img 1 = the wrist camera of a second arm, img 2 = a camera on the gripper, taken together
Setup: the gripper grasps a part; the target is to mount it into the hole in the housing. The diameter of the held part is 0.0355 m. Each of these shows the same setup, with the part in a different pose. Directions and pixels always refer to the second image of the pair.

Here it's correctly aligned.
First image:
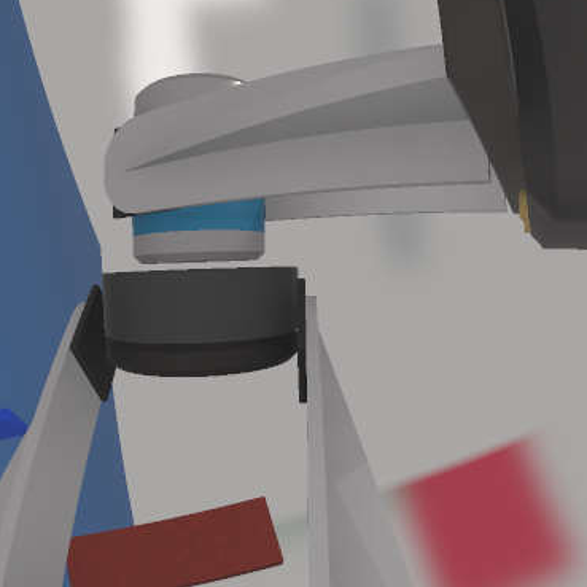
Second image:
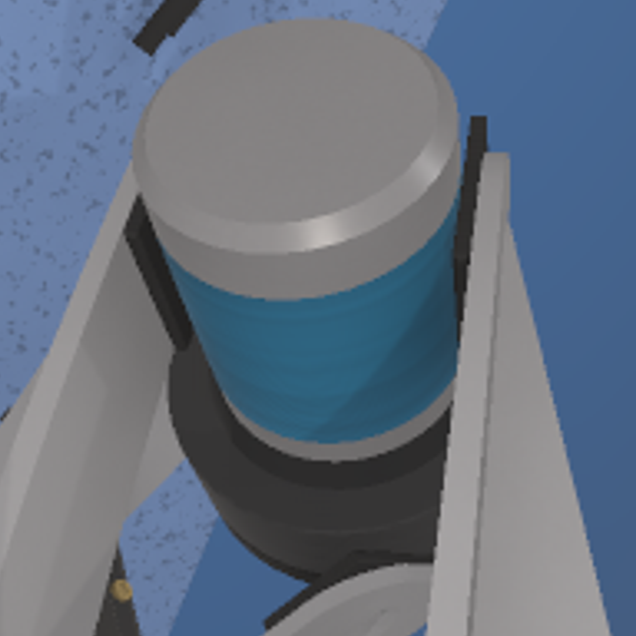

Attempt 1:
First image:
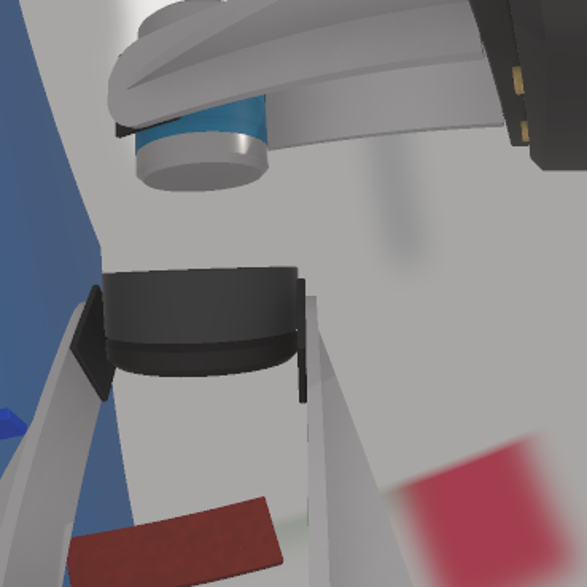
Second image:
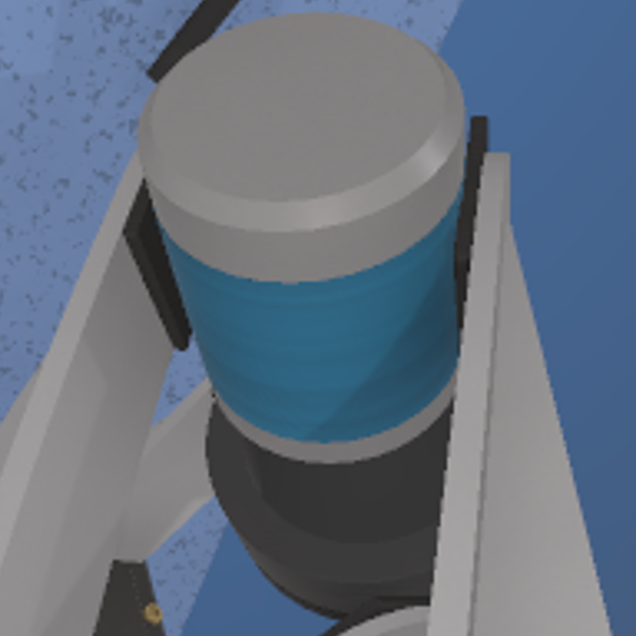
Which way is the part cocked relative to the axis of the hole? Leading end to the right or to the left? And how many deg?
3 deg left
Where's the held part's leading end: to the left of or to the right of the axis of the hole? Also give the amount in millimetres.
1.5 mm left
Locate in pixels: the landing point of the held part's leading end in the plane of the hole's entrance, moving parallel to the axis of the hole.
[358, 440]
